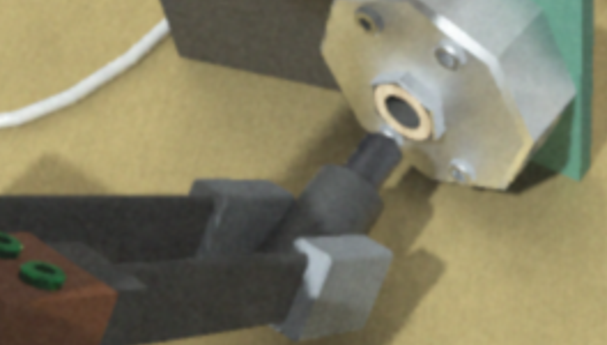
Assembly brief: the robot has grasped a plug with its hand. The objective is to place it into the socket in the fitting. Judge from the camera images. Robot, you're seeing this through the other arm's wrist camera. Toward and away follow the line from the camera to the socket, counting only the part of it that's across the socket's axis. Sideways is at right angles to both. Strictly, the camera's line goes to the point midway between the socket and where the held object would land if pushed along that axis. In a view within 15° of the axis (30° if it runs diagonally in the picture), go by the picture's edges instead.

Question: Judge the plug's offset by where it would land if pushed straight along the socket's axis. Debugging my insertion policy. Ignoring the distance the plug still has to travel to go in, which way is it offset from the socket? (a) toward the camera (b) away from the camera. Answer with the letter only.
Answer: b

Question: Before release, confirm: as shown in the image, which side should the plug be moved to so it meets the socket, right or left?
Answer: Left

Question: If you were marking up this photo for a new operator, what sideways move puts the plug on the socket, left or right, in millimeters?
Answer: Left, 2.2 mm

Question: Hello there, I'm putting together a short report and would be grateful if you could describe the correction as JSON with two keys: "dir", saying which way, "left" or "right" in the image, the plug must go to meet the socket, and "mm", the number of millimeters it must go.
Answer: {"dir": "left", "mm": 2.2}

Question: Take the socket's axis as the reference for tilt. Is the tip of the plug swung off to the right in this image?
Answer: No.

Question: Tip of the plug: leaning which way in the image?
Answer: Left

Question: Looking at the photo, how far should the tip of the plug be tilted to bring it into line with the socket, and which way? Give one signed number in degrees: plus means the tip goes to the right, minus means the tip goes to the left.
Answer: 6.0°
